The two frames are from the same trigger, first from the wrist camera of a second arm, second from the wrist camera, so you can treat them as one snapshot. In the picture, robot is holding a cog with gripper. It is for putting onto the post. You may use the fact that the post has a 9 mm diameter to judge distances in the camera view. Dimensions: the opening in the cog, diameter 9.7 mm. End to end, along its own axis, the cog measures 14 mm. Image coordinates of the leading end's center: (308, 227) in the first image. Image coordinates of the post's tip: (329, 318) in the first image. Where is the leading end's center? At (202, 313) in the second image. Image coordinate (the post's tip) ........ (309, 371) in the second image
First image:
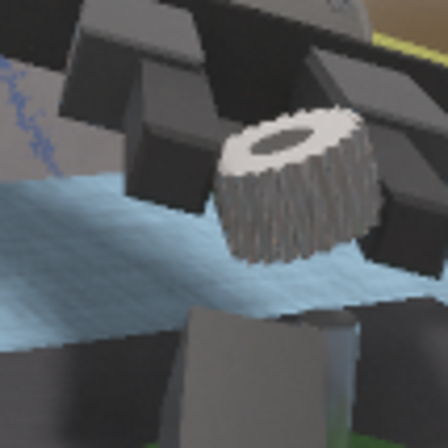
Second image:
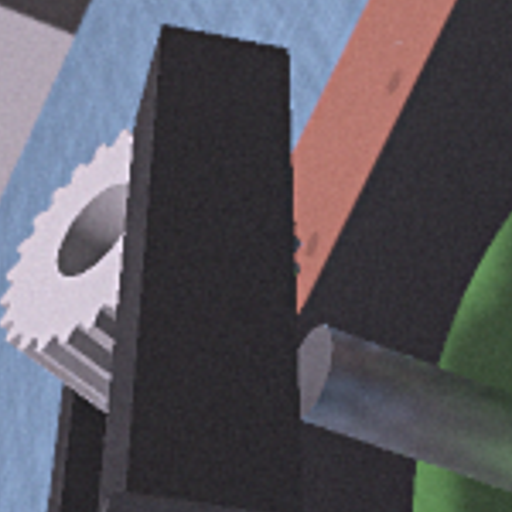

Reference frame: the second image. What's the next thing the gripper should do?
Swing the cog's tail end 15° down in the image and 14° farther from the camera, pivoting on its leading end. Shift the cog 1.7 mm down in the image and 3.9 mm farther from the camera. Then guide it straight on.

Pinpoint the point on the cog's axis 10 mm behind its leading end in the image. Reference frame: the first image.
(288, 165)

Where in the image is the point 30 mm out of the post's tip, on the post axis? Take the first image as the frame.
(345, 121)

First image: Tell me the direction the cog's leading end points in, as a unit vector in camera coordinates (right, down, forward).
[0.28, 0.90, 0.32]

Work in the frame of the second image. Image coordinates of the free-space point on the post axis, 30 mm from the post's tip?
(21, 269)

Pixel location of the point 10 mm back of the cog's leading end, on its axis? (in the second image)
(126, 253)

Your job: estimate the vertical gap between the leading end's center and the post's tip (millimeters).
13.4 mm

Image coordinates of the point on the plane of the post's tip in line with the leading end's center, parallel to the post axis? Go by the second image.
(330, 359)

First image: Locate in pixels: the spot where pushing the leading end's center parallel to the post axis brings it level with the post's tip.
(301, 314)

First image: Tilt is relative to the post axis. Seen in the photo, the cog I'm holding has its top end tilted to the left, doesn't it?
Yes

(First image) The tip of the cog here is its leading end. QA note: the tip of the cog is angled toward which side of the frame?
Right
